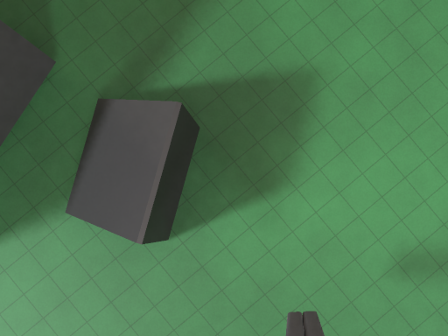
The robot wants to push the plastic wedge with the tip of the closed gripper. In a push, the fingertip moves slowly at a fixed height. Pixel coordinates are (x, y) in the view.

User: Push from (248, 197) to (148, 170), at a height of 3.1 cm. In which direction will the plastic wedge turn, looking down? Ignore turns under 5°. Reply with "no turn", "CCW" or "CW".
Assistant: no turn
